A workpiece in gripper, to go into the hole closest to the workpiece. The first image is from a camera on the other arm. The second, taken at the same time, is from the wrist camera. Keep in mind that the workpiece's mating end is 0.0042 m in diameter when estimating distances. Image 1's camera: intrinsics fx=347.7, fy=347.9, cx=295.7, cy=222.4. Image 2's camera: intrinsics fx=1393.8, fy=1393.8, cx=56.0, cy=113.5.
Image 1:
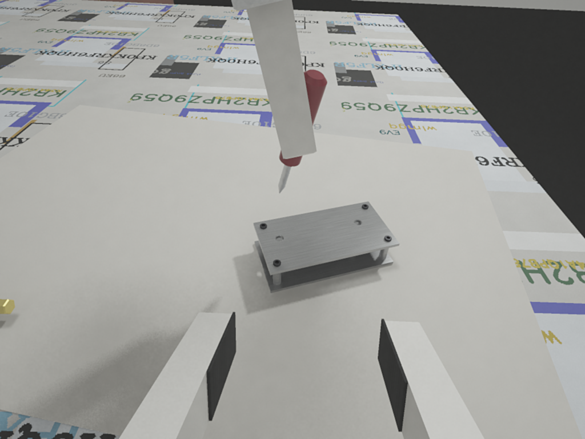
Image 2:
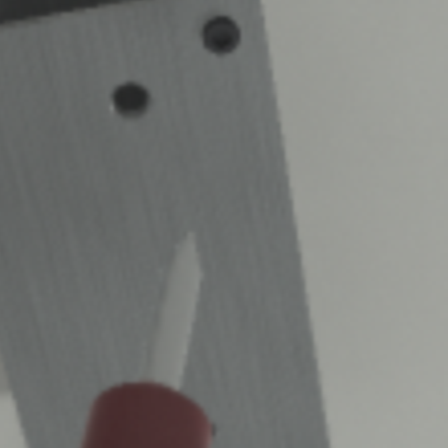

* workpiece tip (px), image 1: (279, 193)
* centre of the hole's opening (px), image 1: (279, 238)
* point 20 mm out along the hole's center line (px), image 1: (279, 214)
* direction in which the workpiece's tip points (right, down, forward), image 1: [-0.24, 0.61, 0.76]
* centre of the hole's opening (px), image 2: (130, 101)
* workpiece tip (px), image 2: (189, 233)
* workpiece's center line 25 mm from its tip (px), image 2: (152, 411)
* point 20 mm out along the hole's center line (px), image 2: (130, 179)
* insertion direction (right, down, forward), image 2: [0.05, -0.46, 0.89]
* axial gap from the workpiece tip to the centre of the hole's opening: 31 mm
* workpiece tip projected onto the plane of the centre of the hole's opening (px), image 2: (181, 104)
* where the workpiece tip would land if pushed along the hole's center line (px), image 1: (279, 230)
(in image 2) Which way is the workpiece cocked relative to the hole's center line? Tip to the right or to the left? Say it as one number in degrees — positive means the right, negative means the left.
10
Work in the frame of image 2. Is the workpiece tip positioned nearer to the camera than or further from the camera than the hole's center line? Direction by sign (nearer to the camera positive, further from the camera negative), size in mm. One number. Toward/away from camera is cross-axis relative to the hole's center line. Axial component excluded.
-1
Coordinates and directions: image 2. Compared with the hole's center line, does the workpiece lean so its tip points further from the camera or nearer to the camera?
nearer
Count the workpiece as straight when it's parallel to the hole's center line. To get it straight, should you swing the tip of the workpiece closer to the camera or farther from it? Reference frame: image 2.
farther
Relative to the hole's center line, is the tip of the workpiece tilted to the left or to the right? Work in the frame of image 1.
left
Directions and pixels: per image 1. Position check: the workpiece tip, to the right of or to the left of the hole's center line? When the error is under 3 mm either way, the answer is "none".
none
